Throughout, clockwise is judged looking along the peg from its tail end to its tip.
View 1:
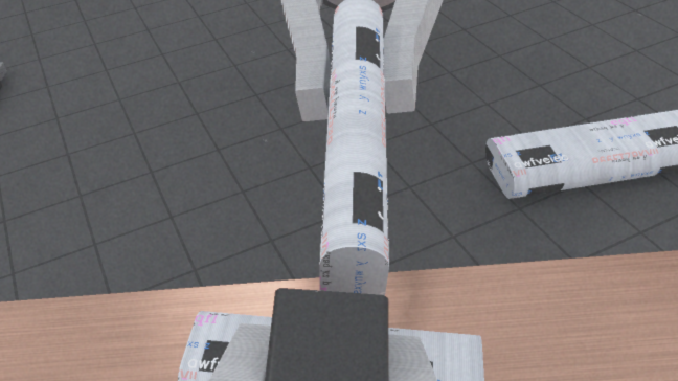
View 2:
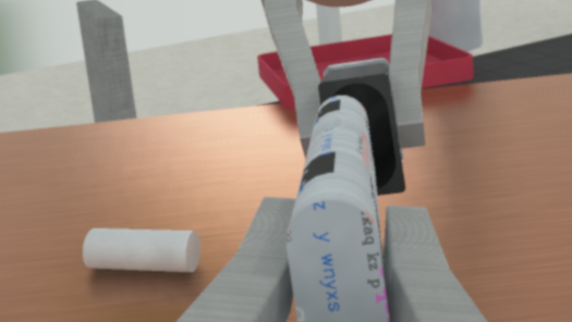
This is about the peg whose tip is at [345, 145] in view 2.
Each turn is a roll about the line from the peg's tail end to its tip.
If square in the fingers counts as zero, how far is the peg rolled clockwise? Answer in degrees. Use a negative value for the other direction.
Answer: -11
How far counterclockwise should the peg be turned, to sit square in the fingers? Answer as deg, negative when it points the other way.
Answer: -11
